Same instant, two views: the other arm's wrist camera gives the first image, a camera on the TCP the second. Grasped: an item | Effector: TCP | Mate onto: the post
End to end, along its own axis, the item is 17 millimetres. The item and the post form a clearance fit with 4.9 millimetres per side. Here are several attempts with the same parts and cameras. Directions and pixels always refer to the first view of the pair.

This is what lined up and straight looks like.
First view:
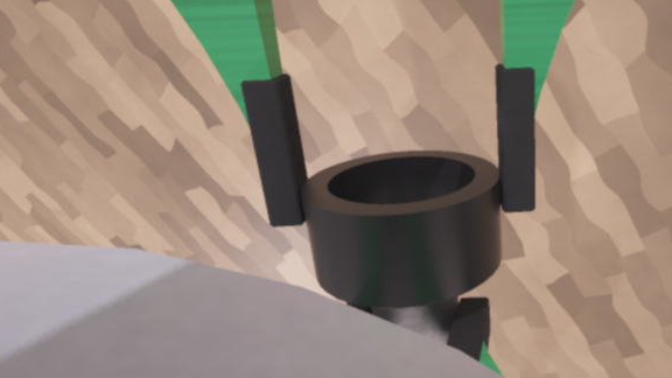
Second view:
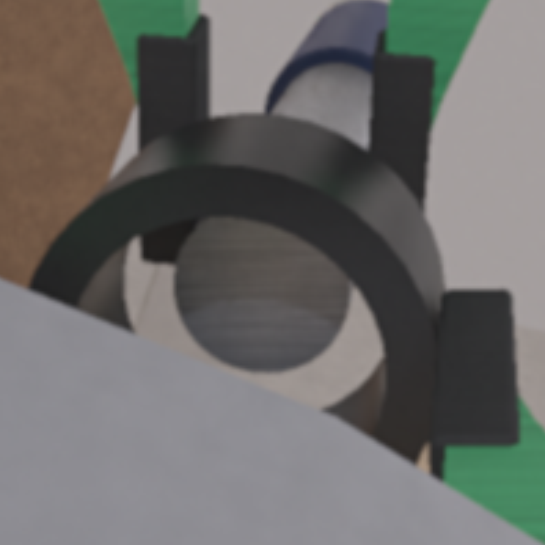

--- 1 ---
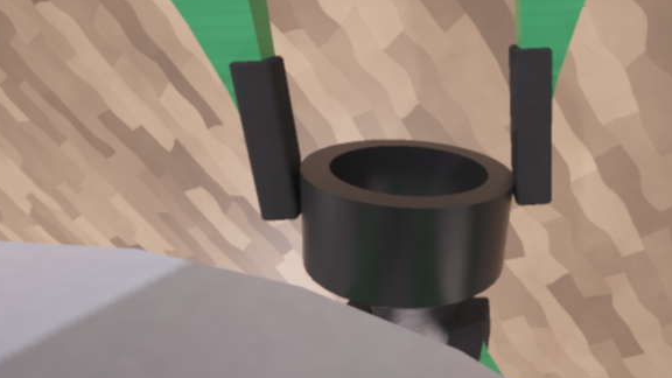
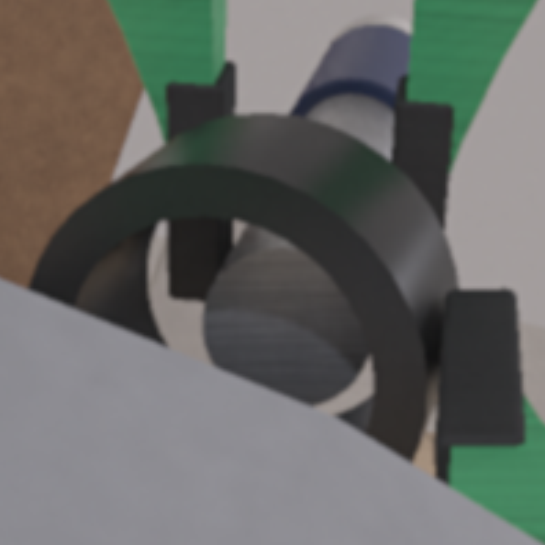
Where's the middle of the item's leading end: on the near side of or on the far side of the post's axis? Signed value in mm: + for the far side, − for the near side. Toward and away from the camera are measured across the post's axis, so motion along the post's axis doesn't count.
-5.9

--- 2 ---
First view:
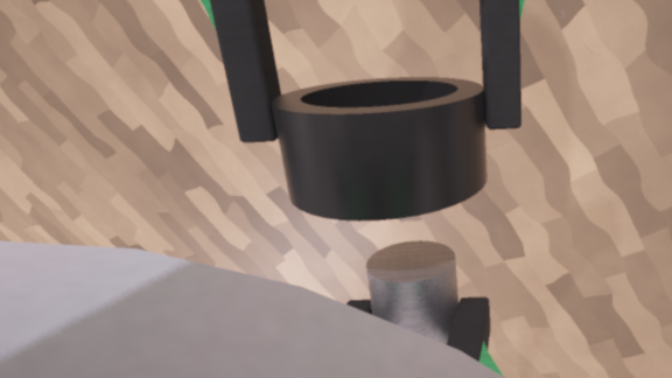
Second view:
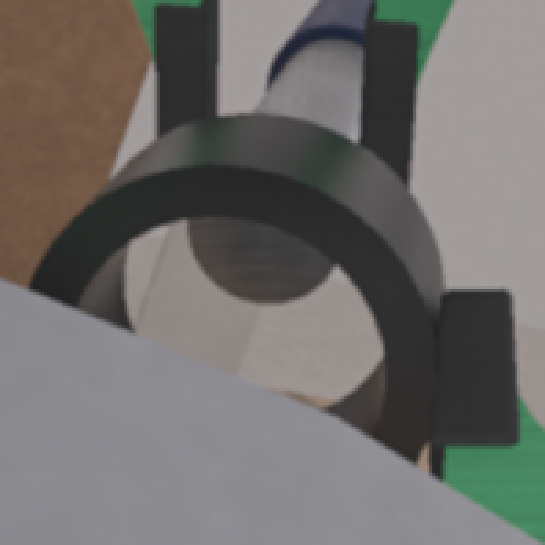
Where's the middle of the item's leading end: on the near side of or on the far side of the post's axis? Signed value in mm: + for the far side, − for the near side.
0.9
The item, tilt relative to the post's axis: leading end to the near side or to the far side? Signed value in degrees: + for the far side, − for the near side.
0
